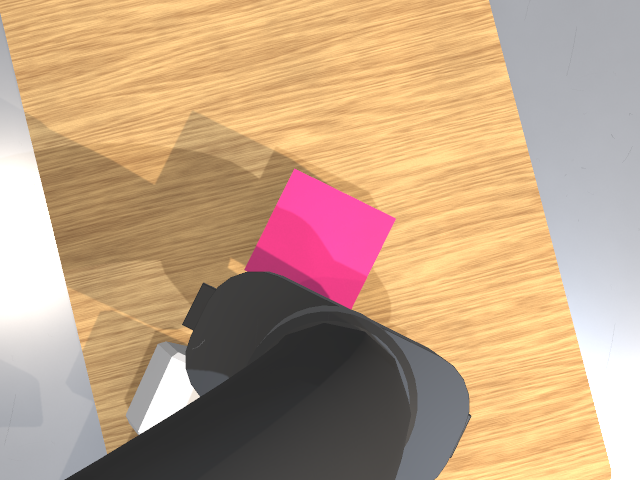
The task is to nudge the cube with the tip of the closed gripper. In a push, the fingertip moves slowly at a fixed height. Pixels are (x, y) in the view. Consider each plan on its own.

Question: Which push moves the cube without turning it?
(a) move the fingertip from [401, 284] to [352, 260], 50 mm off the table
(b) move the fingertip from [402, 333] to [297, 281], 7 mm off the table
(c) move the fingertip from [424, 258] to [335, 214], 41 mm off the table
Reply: (a)

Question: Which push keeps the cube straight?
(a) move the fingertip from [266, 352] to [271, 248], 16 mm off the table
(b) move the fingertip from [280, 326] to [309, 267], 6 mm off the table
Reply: (b)

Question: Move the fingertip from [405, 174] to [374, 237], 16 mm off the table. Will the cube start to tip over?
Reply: No.
